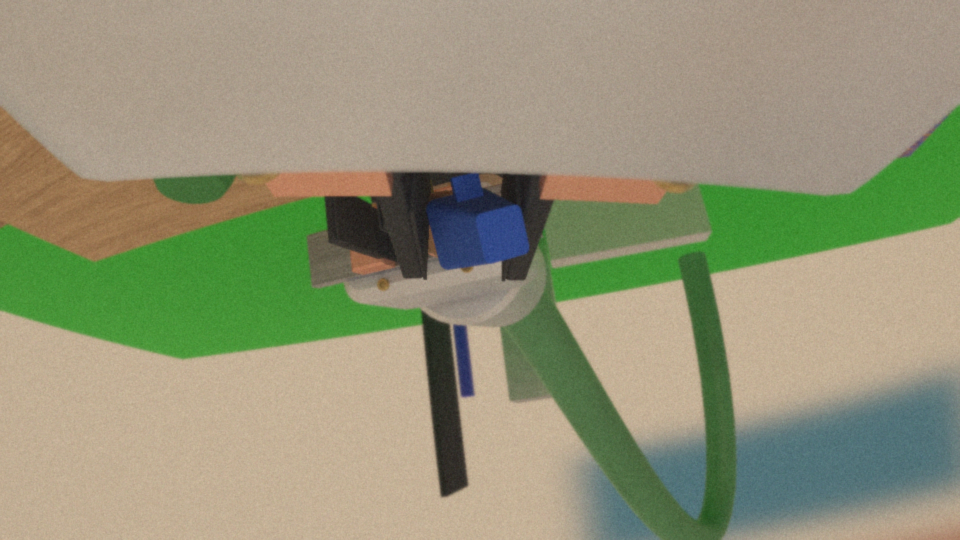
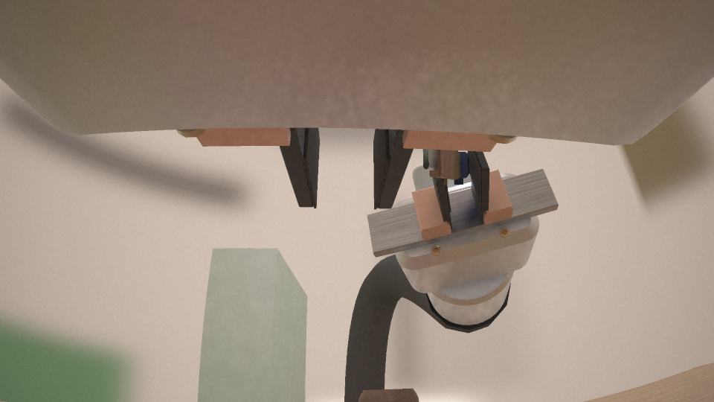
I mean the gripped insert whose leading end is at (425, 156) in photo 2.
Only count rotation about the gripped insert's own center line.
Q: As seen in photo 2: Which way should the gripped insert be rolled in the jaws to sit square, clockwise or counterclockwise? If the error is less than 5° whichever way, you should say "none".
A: counterclockwise
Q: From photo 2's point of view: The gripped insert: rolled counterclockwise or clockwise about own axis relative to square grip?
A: clockwise
